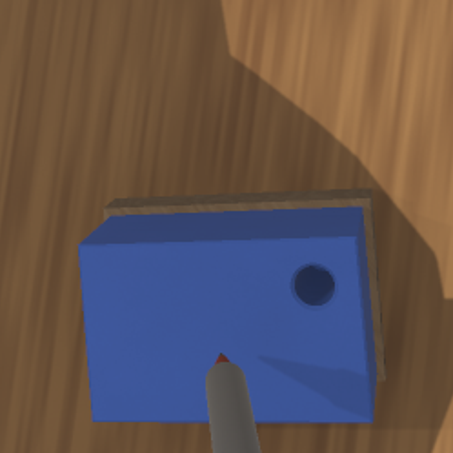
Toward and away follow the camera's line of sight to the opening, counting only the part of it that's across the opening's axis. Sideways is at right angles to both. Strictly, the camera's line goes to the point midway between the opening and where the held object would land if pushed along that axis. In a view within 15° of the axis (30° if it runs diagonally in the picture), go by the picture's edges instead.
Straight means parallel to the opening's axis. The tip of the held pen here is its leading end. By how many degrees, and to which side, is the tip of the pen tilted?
12° to the left
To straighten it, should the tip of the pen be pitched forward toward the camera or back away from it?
The tip should be pitched forward toward the camera.
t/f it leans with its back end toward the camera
true
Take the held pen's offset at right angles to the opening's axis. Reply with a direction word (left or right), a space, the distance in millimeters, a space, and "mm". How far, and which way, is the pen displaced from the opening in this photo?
left 14.4 mm
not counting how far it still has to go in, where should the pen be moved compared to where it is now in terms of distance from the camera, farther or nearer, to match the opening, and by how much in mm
nearer, 21.2 mm
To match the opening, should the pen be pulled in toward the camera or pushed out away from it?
Pulled in
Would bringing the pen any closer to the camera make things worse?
No
